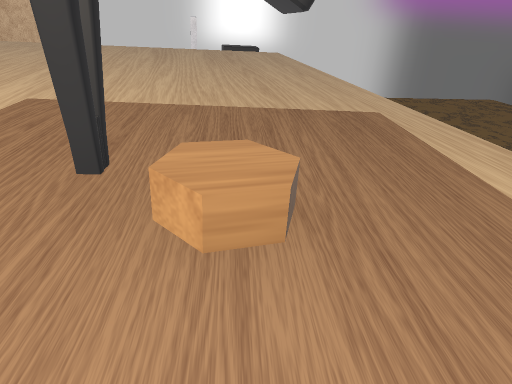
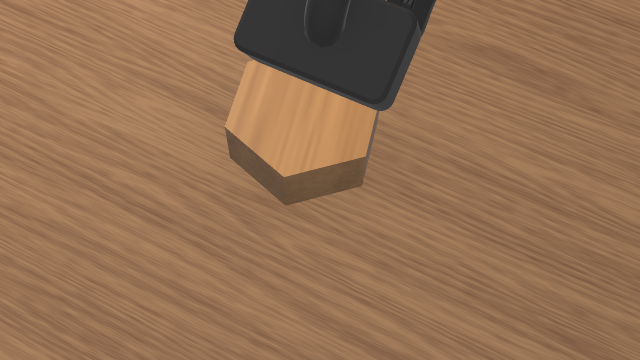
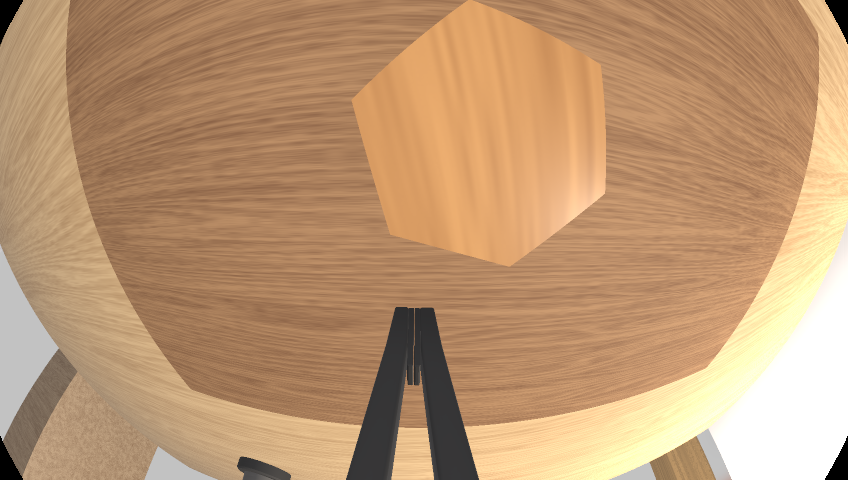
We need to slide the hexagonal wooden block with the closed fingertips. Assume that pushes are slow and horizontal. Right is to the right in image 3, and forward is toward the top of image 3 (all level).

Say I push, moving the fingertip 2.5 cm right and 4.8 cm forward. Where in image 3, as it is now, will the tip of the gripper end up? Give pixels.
(487, 210)

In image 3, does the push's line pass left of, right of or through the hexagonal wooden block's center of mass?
Right of it

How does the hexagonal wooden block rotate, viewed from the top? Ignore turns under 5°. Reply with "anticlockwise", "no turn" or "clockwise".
anticlockwise

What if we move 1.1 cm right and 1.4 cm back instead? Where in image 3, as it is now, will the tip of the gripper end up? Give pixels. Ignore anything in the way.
(440, 340)
